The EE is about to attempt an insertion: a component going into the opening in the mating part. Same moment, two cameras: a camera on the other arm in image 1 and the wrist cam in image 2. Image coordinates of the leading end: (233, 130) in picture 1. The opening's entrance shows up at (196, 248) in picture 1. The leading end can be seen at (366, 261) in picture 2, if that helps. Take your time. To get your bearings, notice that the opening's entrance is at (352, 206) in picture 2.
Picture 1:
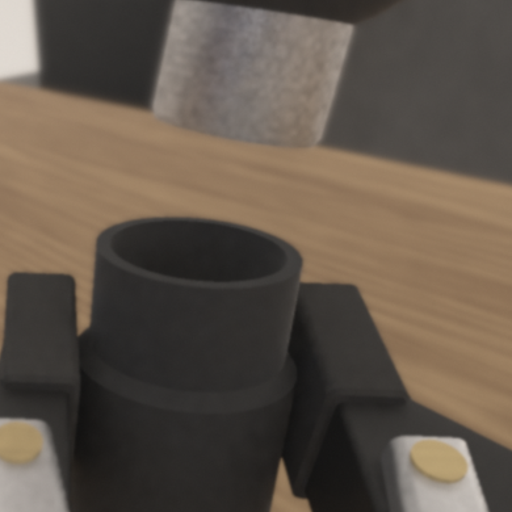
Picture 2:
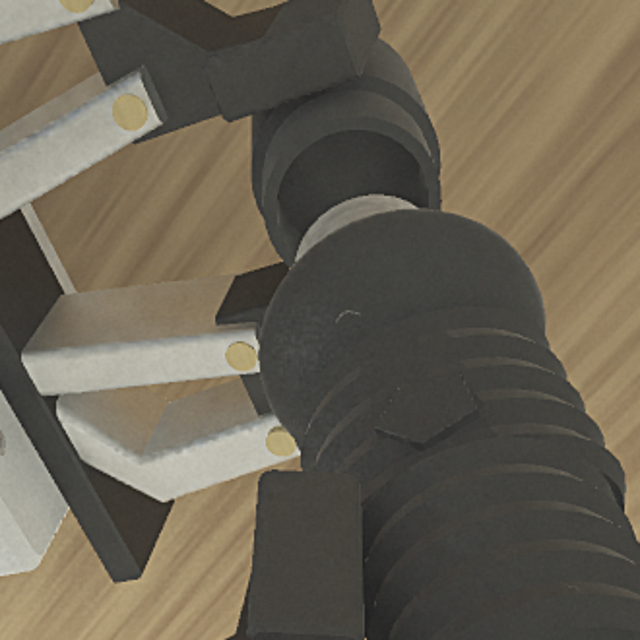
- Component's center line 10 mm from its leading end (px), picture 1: (259, 24)
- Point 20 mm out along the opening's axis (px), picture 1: (222, 49)
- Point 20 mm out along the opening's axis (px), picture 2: (365, 271)
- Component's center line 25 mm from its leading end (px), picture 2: (414, 380)
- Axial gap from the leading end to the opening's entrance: 12.4 mm
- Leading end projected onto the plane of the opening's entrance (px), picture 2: (358, 221)
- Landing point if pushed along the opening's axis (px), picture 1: (216, 248)
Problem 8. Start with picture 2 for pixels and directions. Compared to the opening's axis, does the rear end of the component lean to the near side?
No
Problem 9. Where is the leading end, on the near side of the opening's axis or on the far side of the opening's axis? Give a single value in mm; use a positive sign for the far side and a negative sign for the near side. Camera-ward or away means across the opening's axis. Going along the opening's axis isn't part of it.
2.0
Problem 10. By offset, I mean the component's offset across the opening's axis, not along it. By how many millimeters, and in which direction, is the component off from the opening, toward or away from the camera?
2.0 mm away from the camera
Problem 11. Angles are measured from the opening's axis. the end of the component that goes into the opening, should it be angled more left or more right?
right
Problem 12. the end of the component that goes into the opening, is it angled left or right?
left
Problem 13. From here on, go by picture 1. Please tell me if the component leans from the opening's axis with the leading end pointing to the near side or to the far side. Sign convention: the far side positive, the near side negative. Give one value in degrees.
-6
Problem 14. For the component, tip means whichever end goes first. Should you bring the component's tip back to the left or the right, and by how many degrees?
The right, 6°
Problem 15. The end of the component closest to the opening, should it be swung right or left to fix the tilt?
It should be swung right.
